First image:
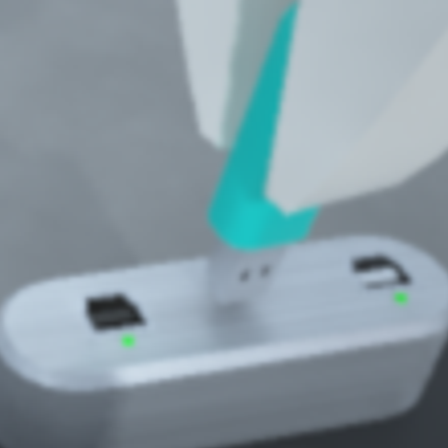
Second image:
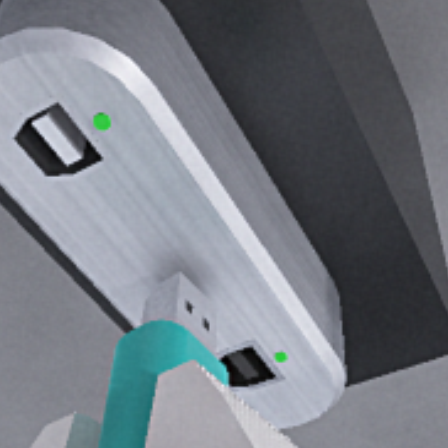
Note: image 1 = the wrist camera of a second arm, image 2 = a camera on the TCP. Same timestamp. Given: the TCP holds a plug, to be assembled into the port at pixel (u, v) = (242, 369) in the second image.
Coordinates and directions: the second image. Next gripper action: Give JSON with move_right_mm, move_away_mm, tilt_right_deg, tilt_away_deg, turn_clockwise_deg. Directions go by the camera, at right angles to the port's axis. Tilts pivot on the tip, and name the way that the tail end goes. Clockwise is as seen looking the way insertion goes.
{"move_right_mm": 10.0, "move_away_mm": 15.9, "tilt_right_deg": -1, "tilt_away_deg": 5, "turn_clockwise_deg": 7}
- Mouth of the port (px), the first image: (112, 312)
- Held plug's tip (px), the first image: (231, 284)
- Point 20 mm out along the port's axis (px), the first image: (132, 206)
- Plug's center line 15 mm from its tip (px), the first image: (262, 209)
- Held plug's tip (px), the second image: (178, 301)
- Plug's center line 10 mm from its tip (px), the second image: (173, 350)
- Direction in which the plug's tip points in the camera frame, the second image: [-0.03, -0.70, 0.71]
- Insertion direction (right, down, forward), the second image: [0.00, -0.77, 0.64]
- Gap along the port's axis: 2.4 mm
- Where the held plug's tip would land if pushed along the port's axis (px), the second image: (179, 289)
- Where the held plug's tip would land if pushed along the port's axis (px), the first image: (227, 296)
